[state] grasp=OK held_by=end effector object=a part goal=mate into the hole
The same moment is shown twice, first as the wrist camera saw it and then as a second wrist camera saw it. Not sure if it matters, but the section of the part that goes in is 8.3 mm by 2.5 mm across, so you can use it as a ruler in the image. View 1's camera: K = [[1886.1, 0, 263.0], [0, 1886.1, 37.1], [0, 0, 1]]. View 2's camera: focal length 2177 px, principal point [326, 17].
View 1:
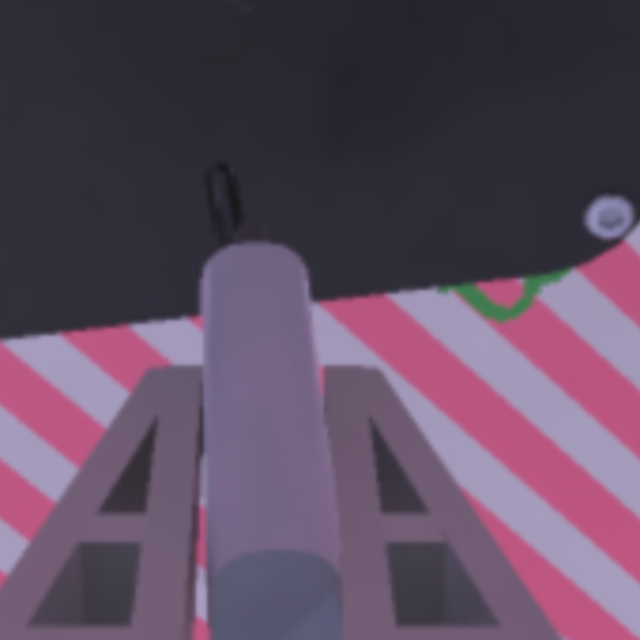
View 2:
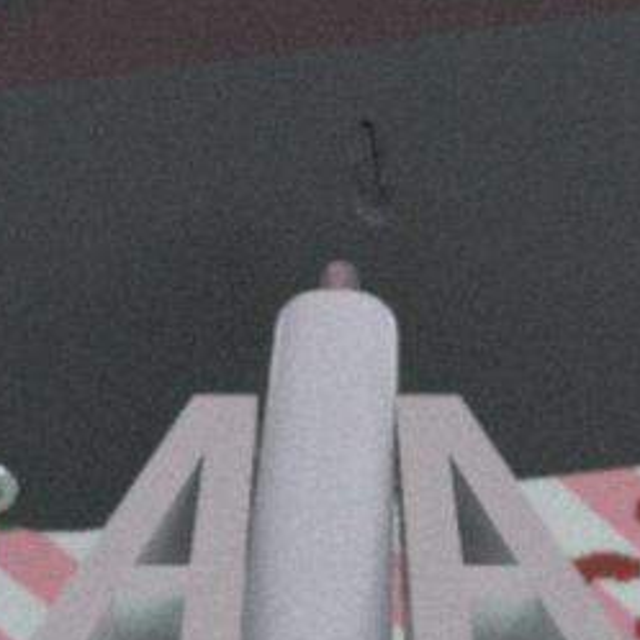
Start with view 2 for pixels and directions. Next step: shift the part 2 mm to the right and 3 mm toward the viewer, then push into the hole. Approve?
Not yet. Swing the part's tail end 2° to the right, pivoting on its tip. Twist it 8° anticlockwise, as seen from its tail end. Then make that move, and guide it straight in.

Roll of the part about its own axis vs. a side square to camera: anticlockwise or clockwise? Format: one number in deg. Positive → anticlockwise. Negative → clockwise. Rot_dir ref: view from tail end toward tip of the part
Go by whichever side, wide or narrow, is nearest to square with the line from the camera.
+3

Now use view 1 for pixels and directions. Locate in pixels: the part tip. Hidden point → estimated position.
[251, 266]

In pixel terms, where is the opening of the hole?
[225, 208]

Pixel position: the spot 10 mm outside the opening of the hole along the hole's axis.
[223, 260]

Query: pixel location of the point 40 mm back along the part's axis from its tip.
[273, 572]

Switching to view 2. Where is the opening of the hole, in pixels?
[370, 172]

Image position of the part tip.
[340, 314]

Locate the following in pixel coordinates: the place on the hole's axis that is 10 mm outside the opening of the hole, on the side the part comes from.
[373, 227]

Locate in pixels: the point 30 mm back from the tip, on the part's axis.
[323, 565]

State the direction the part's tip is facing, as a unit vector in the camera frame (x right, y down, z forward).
[0.04, -0.34, 0.94]

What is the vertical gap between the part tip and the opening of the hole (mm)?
17 mm

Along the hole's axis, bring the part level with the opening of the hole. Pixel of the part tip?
[339, 211]

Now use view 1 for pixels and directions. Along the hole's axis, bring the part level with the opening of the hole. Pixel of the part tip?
[252, 174]
